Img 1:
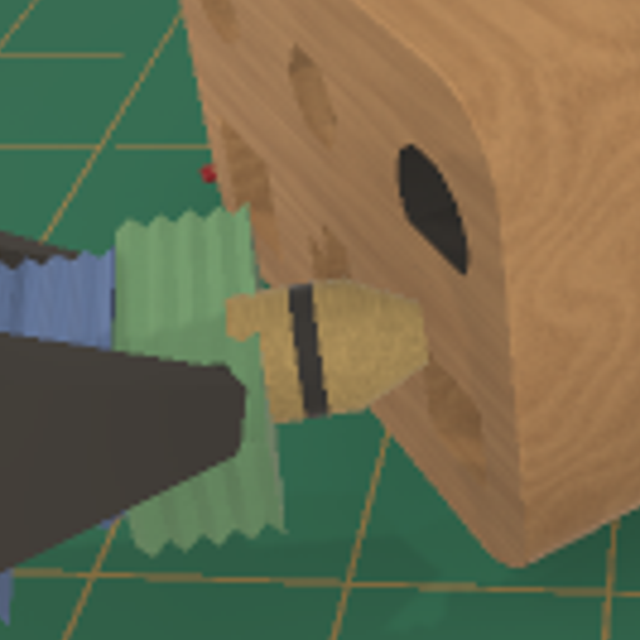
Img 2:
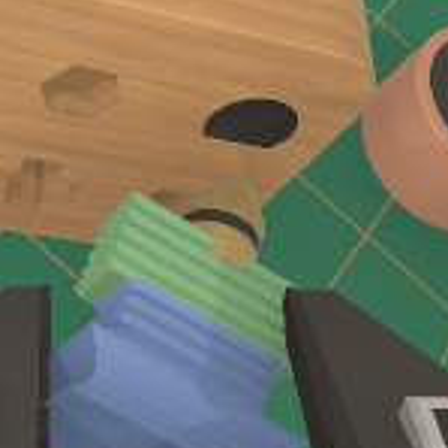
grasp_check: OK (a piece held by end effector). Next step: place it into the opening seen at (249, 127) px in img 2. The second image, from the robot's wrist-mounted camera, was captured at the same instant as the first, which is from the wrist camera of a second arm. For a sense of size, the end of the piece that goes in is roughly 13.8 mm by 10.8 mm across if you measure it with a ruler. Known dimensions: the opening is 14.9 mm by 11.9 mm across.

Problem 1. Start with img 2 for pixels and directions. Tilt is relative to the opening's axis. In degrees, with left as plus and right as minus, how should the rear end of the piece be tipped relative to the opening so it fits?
-17.4°
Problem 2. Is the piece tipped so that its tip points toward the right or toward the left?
Its tip points toward the right.
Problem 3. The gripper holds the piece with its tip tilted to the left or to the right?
The tip is tilted to the right.
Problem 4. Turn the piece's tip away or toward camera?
toward
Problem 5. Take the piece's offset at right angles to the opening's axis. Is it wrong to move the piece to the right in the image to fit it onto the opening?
No
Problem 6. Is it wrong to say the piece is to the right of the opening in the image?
Yes
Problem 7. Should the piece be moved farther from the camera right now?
No
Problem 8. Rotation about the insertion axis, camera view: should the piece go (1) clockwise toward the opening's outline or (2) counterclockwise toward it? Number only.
2
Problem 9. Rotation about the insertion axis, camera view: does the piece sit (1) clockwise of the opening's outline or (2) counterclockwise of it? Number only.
1
